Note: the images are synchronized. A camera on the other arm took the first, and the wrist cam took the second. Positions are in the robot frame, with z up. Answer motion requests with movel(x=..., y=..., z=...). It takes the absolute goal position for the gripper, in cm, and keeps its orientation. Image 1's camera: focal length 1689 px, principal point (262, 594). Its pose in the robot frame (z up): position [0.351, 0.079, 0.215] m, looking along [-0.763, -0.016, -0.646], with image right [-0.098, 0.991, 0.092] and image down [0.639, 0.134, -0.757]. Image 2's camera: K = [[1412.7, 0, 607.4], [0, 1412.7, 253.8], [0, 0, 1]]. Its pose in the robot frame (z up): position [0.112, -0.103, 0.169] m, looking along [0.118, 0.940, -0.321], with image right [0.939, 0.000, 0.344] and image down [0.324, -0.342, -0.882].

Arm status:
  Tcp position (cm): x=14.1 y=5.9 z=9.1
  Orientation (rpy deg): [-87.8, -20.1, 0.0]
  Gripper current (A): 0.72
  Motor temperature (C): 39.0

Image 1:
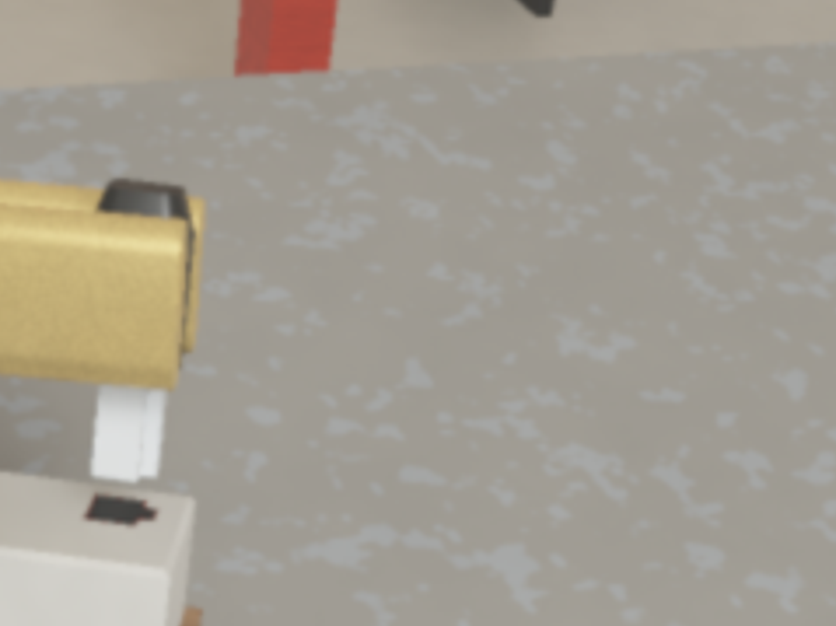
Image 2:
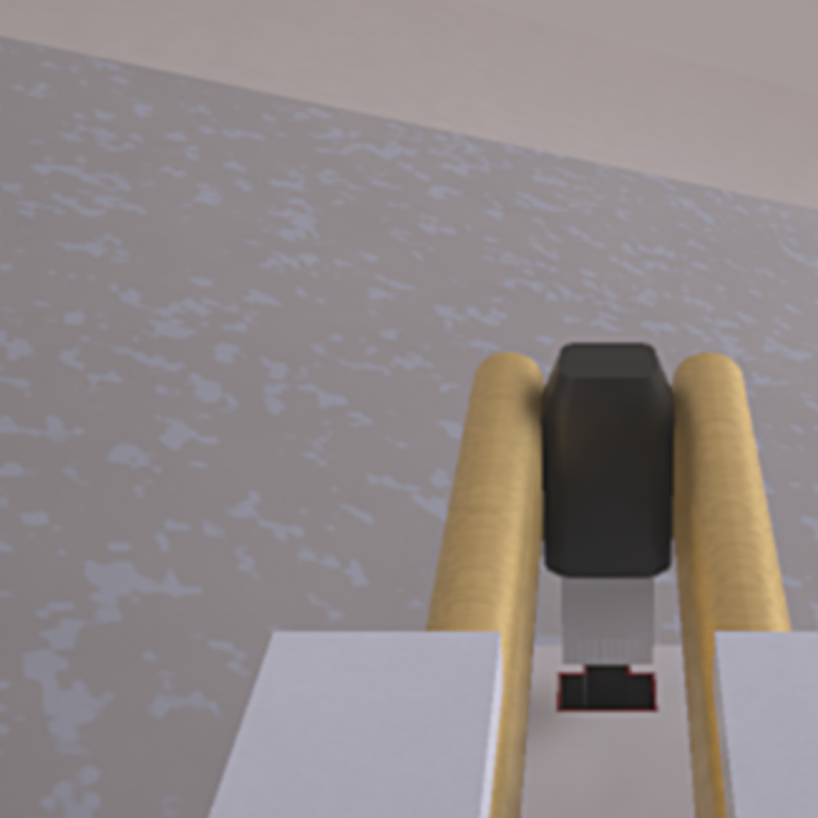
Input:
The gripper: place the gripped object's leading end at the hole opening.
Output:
movel(x=14.3, y=5.9, z=8.5)

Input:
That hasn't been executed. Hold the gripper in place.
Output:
movel(x=14.1, y=5.9, z=9.1)
